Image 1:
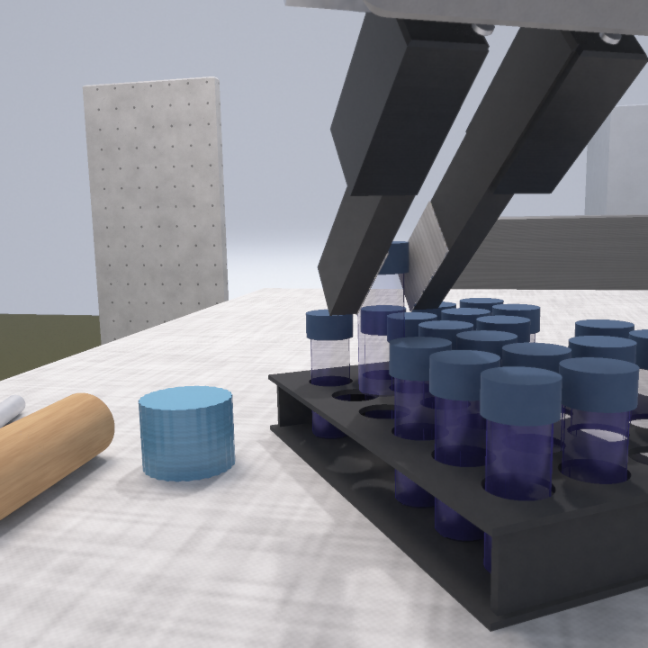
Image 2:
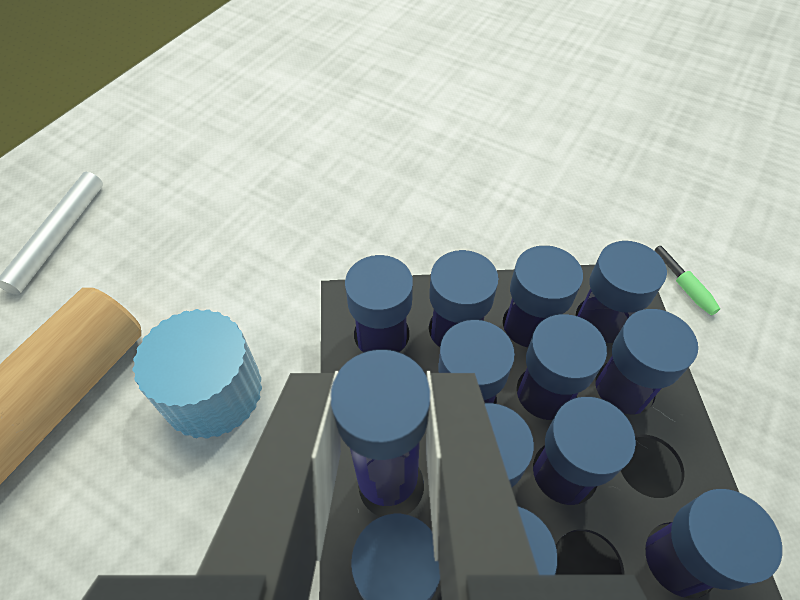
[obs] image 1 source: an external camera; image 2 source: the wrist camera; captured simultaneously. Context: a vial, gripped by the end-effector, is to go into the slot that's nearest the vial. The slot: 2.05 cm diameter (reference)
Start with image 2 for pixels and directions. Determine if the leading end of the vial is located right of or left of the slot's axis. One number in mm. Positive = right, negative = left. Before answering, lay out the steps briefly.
Tip at [387, 476], slot at [391, 484]
Gap along the axis ≈ 8.2 mm
Pushed straight in, it lands at [388, 484]
Its miss has a component of 3.3 px left
Scale that way ≈ 3.2 px/mm
Offset = 3.3 / 3.2 = 1.0 mm
So: -1.0
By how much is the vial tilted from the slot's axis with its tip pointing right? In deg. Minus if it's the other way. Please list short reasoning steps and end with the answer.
Tip at [387, 476]
50 mm back along its center line: [381, 408]
If it were straight, that would be at [383, 408]
The difference has a component of 1.6 px left
At about 4.38 px/mm, that's 1.6 / 4.38 = 0.4 mm
Its top leans asin(0.4 / 50) = 0° that way
So: 0
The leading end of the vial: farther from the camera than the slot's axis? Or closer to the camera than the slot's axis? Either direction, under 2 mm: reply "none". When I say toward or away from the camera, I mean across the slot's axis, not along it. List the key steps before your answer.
Image 2: tip at [387, 476], slot at [391, 484]
Image 1: tip at [382, 391], slot at [384, 411]
Let g be the gap along the axis, d the offset away from image 2's camera, and s the offset to the right in image 2
s ≈ -1.0 mm
In image 2 it looks 2.5 mm out along the axis: 0.28 g + 0.96 d + 0.01 s = 2.5
In image 1 it looks 7.8 mm out along the axis: 0.96 g + 0.25 d + 0.13 s = 7.8
Solving: g = 8.2 mm, d = 0.2 mm
So: none
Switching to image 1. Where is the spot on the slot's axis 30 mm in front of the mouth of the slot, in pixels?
[384, 336]
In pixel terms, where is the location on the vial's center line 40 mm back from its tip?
[380, 289]
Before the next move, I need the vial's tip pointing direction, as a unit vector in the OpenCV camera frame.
[0.03, 0.99, 0.16]
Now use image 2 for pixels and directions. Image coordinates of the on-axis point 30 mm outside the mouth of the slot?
[389, 451]
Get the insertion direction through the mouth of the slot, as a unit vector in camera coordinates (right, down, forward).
[0.00, 0.56, 0.83]
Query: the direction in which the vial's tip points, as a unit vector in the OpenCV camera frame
[0.01, 0.56, 0.83]
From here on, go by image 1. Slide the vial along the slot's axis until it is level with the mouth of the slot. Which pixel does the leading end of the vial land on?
[382, 411]
